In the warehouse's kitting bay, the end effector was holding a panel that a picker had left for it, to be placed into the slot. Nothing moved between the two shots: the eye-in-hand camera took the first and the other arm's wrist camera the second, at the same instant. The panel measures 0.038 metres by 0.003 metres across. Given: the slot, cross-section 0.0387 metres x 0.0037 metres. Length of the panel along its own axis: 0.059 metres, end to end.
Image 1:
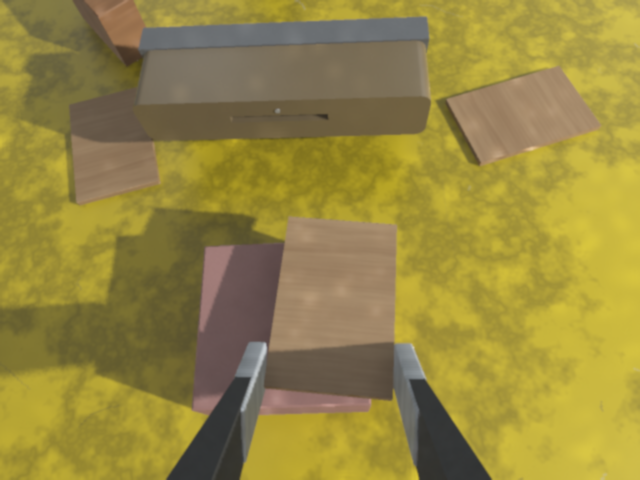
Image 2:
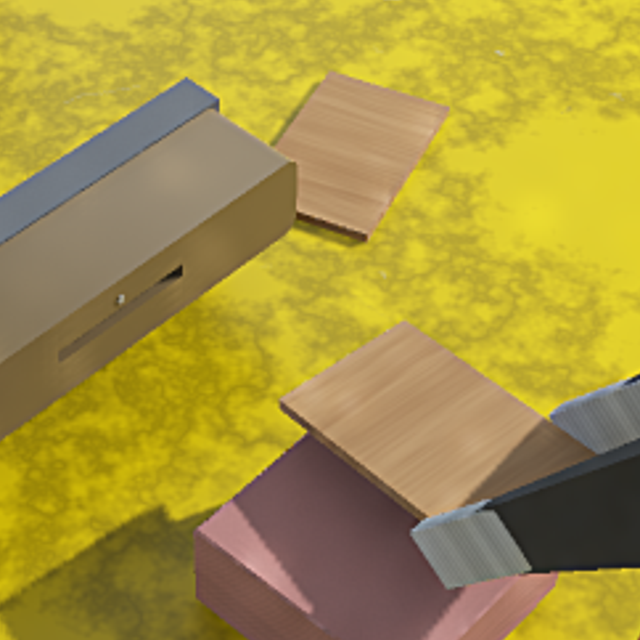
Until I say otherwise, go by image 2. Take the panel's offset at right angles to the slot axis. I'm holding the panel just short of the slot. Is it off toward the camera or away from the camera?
It's off away from the camera.

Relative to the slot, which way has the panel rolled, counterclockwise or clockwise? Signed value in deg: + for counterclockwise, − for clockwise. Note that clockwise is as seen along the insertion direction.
-2

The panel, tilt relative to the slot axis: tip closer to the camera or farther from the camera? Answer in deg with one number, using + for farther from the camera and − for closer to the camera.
7

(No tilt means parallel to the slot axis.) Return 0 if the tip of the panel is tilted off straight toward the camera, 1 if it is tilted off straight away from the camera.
1
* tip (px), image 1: (342, 222)
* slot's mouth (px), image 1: (279, 118)
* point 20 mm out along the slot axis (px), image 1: (276, 161)
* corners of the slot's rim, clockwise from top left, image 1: (229, 116), (328, 113), (328, 119), (231, 122)
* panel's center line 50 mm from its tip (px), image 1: (330, 363)
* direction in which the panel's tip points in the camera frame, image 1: [0.10, -0.87, 0.48]
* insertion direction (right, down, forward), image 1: [0.01, -0.91, 0.41]
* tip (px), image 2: (342, 363)
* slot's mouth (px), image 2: (121, 313)
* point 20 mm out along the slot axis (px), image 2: (181, 359)
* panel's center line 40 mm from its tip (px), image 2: (473, 460)
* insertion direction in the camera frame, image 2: [-0.69, -0.59, 0.42]
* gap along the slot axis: 46.0 mm
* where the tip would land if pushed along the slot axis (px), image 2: (198, 259)
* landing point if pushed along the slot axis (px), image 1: (341, 117)

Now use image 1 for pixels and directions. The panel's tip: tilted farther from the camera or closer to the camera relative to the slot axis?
farther
